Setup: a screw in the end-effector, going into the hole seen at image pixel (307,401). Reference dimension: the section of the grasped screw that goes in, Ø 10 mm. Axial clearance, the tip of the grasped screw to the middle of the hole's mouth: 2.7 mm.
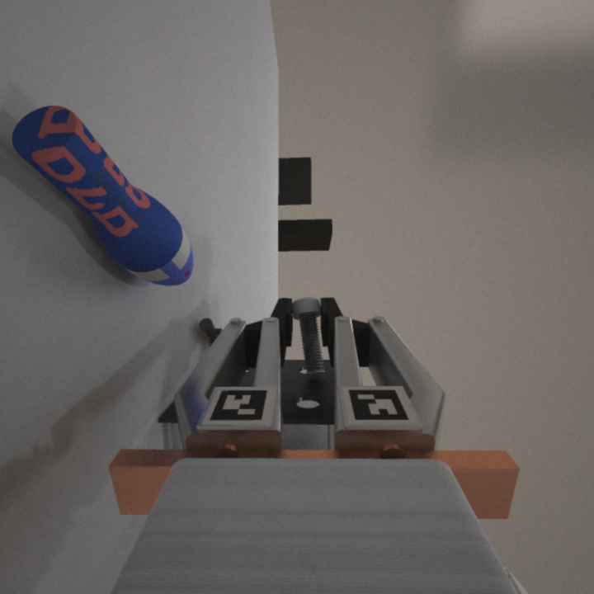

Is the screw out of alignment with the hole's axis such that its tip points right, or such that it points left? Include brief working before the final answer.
Tip at (315, 373)
30 mm back along its center line: (307, 317)
If it were straight, that would be at (315, 316)
The difference has a component of 7.6 px left
At about 1.93 px/mm, that's 7.6 / 1.93 = 3.9 mm
Its tail end leans asin(3.9 / 30) = 7° that way, so its tip points right
So: right
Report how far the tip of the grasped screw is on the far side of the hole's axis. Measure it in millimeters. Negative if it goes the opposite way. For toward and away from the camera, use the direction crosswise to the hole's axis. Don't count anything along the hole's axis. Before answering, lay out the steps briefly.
Tip at (315, 373), hole at (307, 401)
Gap along the axis ≈ 2.7 mm
Pushed straight in, it lands at (315, 378)
Its miss has a component of 23.3 px farther from the camera
Scale that way ≈ 0.89 px/mm
Offset = 23.3 / 0.89 = 26.2 mm
So: 26.2
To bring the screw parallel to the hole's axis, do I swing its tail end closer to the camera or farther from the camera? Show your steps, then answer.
If it were straight, the screw would be seen about 69° from end-on
It's seen about 96° from end-on
Its tail end leans 96 - 69 = 27° farther from the camera, so its tip points closer to the camera
So: closer
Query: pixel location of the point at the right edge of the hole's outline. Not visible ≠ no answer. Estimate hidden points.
(320, 402)
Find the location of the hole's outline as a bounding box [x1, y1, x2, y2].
[295, 396, 320, 407]
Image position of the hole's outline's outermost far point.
(308, 396)
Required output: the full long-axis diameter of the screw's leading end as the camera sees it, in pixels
19
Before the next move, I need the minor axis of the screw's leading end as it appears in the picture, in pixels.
2
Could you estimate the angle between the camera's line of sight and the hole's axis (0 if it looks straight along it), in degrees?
64
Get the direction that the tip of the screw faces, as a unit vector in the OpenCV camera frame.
[0.12, 0.94, -0.31]
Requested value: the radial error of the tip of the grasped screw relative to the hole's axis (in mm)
26.5
